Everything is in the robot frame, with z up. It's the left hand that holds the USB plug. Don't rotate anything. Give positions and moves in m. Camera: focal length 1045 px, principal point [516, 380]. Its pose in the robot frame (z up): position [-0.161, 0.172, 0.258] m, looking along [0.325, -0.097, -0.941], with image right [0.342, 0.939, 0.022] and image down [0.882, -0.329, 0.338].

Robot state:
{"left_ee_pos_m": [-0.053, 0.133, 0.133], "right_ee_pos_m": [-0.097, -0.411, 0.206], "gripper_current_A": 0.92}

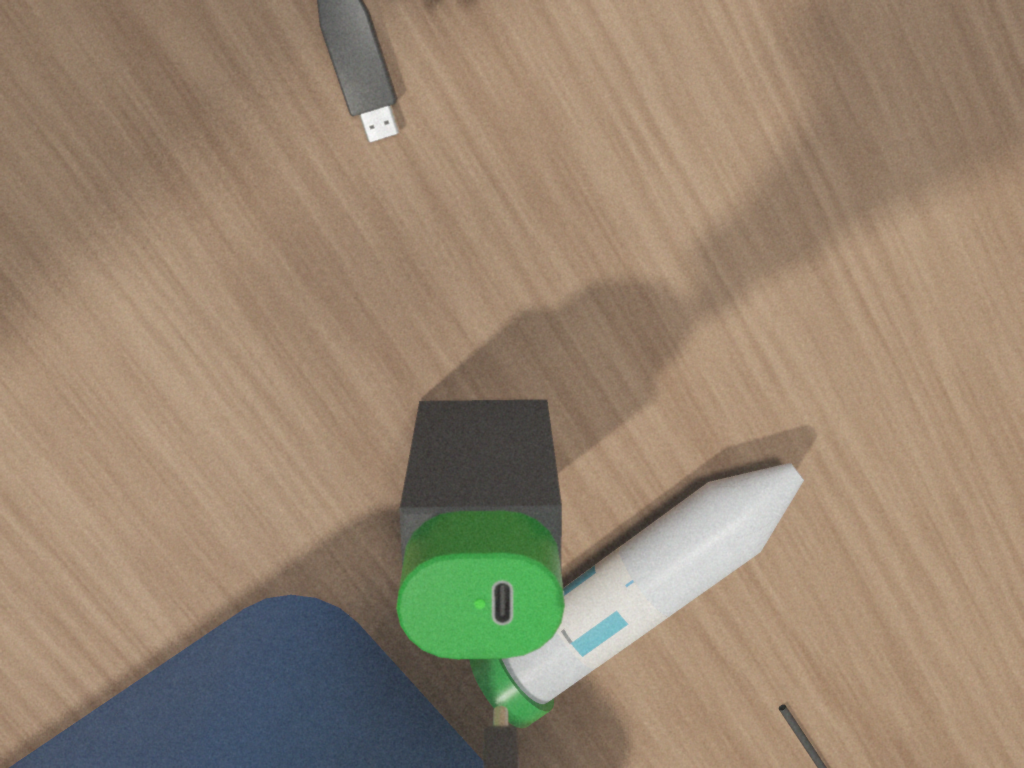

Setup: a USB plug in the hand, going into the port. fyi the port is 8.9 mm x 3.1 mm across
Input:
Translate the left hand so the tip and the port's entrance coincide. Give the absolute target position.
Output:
[-0.060, 0.136, 0.107]
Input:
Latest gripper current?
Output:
0.92 A
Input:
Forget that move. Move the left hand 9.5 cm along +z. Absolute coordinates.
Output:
[-0.053, 0.133, 0.228]
